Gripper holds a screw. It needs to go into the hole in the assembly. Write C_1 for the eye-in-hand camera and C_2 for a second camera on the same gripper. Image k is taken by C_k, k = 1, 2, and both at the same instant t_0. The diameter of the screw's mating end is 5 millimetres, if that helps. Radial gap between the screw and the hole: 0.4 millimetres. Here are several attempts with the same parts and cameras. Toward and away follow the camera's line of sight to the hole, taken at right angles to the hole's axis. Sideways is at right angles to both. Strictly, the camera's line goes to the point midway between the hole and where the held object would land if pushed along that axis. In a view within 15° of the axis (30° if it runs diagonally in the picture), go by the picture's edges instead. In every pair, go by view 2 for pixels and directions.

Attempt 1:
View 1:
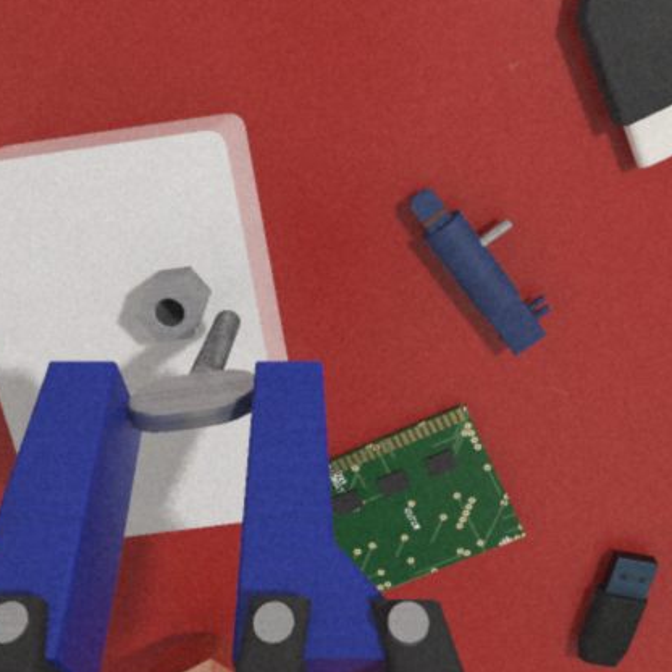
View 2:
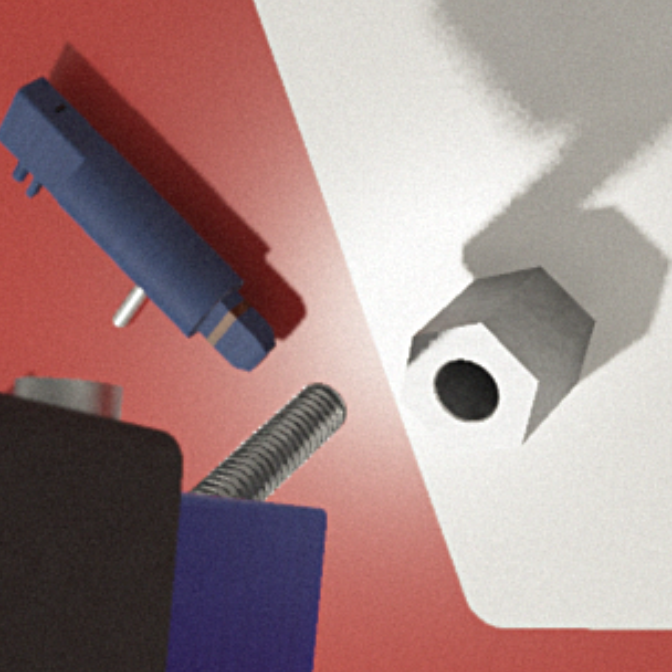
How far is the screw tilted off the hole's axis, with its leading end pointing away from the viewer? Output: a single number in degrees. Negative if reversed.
0
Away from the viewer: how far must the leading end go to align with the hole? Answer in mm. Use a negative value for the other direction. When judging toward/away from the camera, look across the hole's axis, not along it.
-9.0
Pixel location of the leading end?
(324, 405)
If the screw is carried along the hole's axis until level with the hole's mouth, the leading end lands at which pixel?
(345, 386)

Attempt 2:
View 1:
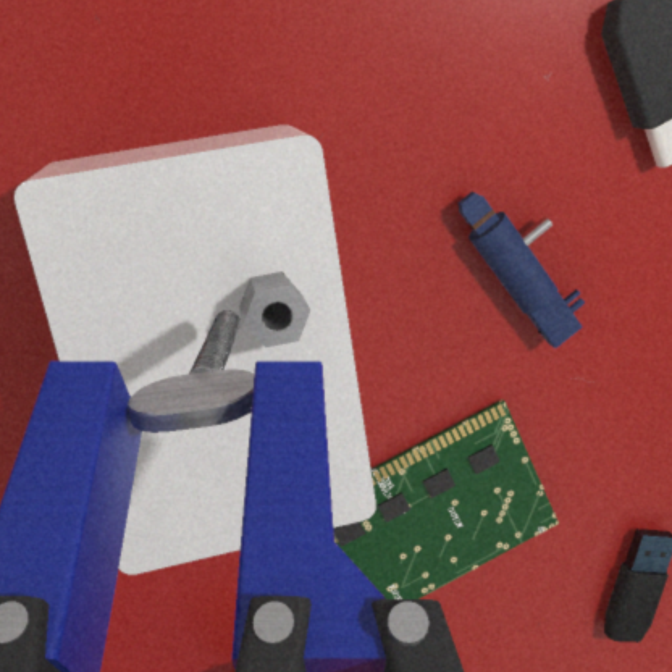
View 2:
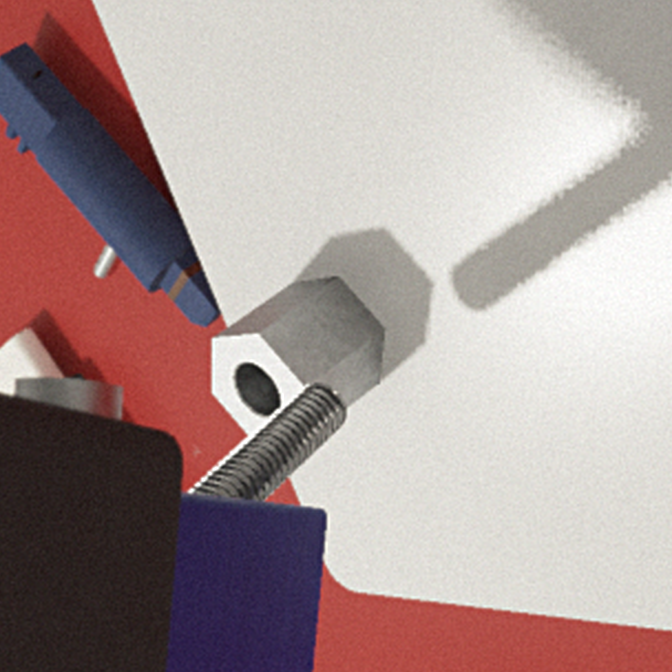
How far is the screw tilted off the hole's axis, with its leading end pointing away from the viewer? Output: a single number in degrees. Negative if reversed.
+11
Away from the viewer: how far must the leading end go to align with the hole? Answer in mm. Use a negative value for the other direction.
+8.2
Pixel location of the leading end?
(324, 405)
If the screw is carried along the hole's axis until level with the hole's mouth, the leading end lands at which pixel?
(331, 400)

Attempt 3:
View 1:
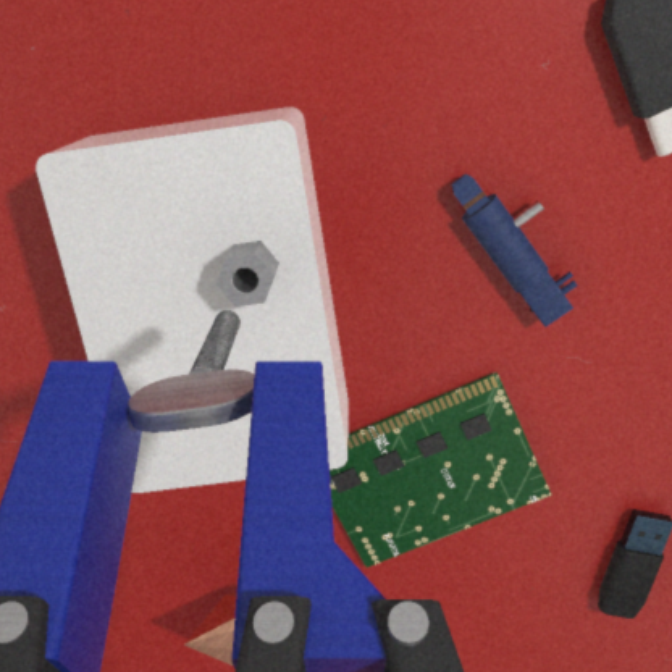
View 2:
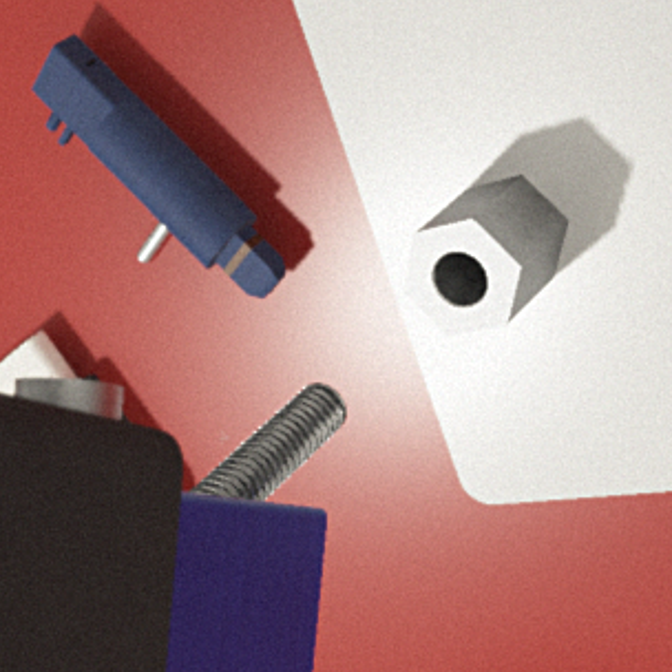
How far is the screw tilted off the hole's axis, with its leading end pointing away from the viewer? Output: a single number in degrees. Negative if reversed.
0
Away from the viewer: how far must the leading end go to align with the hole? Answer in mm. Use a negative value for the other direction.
0.0
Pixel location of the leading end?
(324, 405)
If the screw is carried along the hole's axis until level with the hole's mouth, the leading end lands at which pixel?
(459, 279)
